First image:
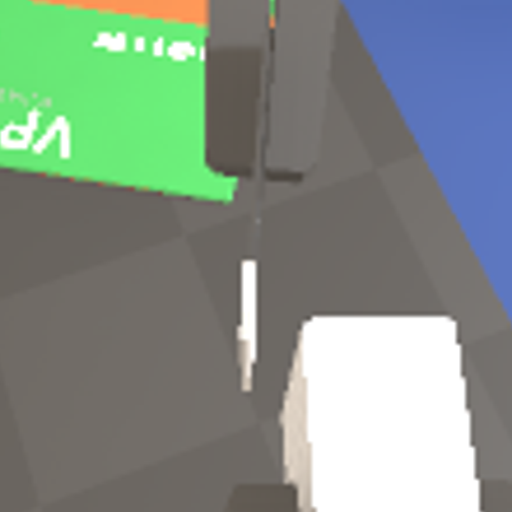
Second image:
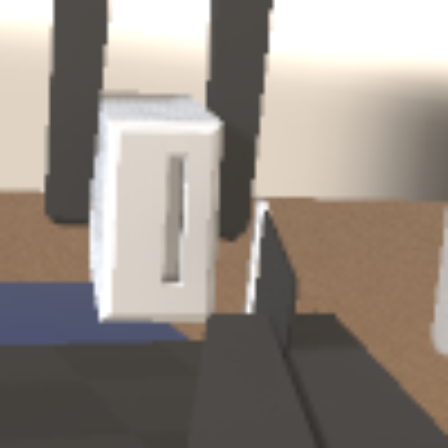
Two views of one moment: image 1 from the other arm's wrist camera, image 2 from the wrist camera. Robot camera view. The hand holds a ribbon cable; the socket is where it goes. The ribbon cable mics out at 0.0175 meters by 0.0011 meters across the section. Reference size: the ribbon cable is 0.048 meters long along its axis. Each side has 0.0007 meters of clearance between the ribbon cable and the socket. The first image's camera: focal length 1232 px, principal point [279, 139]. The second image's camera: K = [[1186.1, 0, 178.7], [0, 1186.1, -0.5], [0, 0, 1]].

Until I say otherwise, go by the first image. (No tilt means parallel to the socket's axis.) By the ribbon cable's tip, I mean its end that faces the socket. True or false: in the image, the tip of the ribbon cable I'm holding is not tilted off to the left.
False
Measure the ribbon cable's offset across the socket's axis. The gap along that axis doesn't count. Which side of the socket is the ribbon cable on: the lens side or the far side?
the far side
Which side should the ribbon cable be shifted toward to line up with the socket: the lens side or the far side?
the lens side
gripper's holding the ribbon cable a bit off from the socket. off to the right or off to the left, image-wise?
to the left
